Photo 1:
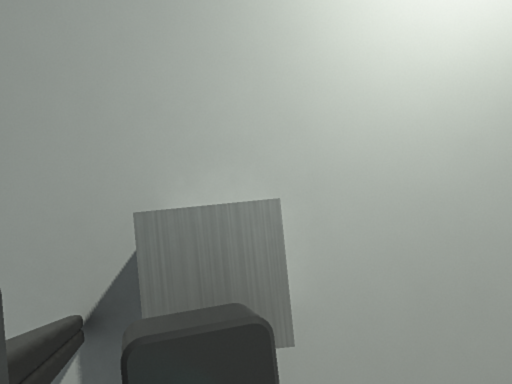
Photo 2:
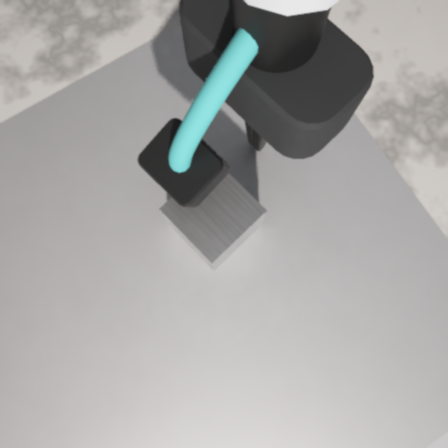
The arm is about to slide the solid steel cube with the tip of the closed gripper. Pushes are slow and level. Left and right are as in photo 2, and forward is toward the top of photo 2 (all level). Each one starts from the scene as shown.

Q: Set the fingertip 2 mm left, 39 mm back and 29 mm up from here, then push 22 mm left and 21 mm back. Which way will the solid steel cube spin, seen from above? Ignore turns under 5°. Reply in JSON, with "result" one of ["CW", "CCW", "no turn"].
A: {"result": "no turn"}

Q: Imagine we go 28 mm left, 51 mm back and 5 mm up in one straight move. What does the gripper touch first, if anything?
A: The solid steel cube

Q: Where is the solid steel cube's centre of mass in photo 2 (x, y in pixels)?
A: (213, 217)

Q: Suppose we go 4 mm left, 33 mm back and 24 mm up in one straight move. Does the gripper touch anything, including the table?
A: No

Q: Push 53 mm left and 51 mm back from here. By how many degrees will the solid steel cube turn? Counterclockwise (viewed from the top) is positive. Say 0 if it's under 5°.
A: 35

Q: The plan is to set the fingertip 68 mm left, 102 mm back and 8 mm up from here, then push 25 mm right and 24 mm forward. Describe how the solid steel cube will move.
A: It slides along with almost no turn.
